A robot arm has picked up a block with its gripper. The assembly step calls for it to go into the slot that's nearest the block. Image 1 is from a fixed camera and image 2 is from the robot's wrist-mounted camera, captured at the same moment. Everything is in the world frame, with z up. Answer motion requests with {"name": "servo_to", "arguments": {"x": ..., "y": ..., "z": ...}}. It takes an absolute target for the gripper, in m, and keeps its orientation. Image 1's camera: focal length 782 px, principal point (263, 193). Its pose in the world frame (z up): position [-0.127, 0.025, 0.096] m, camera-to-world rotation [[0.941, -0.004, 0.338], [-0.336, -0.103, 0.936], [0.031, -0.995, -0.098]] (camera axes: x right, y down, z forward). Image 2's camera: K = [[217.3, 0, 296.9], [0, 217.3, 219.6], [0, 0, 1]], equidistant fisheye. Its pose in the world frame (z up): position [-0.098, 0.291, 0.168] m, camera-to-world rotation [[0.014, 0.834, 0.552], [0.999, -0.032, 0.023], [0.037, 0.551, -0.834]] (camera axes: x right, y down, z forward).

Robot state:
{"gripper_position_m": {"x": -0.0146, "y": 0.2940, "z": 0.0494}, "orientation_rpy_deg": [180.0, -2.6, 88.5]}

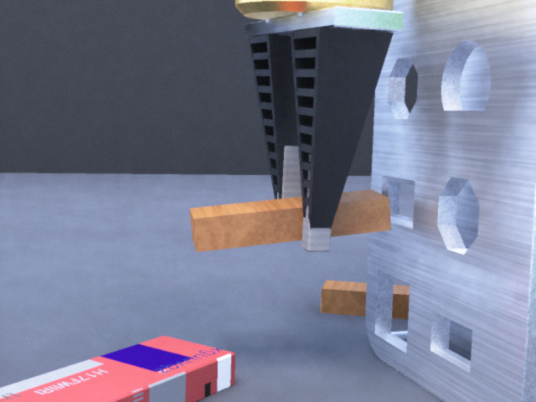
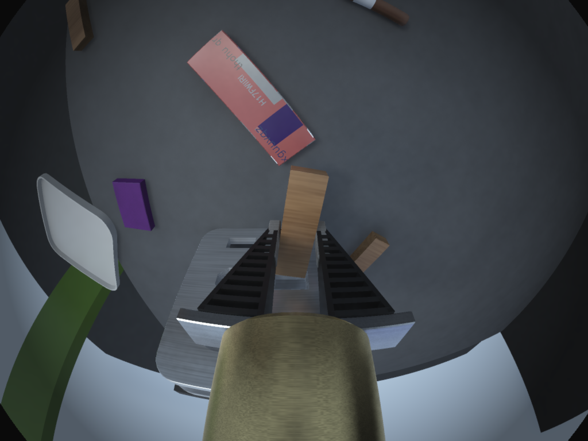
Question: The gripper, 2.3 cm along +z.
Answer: {"name": "servo_to", "arguments": {"x": -0.0146, "y": 0.2940, "z": 0.0724}}
